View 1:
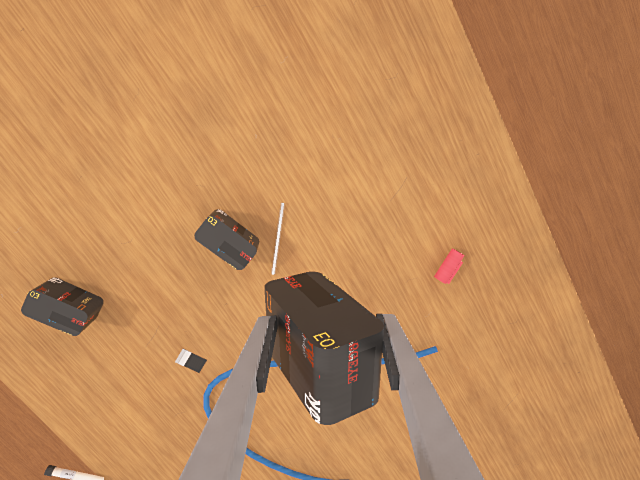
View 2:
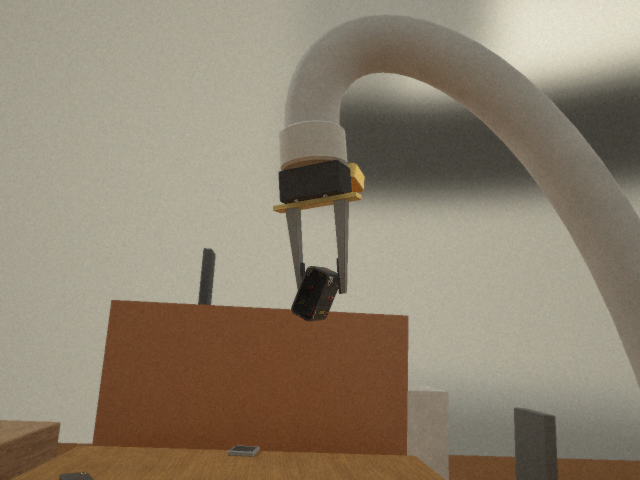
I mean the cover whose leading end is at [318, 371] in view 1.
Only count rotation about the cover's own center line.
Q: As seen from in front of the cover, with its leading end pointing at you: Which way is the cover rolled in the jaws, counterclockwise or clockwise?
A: clockwise

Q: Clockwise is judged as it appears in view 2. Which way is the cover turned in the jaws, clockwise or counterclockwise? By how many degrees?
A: 29° clockwise

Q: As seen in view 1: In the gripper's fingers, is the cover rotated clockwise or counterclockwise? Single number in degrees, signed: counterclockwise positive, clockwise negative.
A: 29

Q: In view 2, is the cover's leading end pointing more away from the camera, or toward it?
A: toward

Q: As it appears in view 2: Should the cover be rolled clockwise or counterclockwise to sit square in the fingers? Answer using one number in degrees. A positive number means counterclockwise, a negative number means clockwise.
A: 29
